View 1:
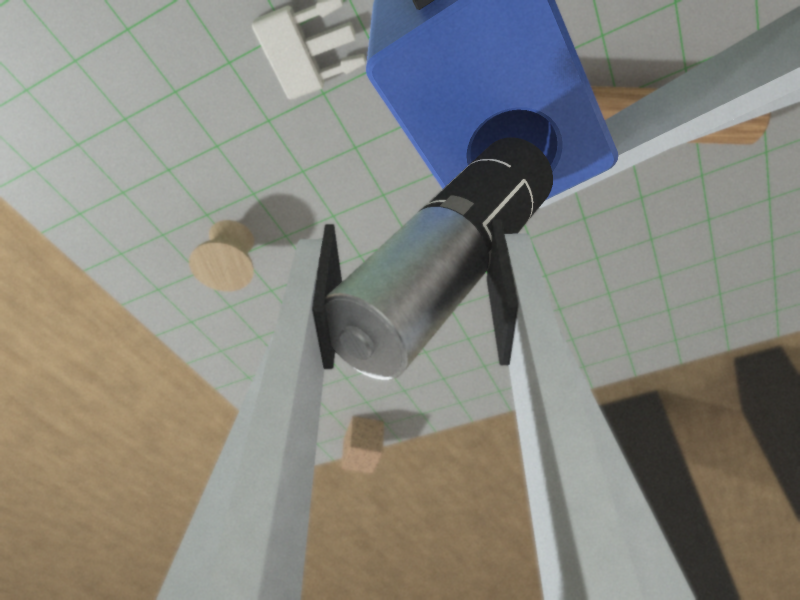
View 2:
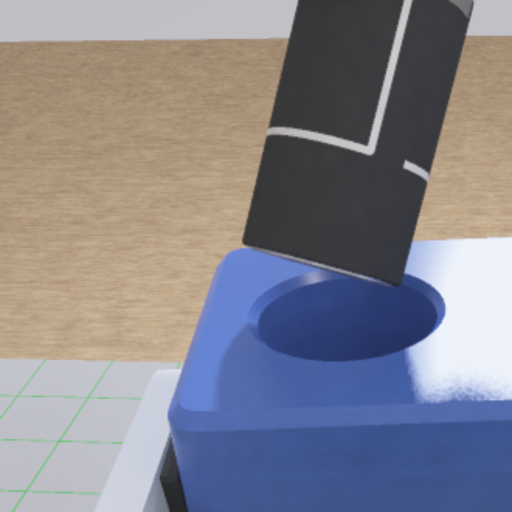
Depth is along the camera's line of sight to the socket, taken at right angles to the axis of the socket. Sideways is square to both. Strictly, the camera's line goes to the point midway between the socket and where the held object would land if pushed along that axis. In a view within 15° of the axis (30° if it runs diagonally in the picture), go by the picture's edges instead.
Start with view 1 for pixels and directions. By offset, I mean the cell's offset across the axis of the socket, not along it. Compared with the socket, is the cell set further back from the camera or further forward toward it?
Further back
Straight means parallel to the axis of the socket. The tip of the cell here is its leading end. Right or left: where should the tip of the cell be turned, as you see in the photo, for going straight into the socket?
left
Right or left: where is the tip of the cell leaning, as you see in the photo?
right
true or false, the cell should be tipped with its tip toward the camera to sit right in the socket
true
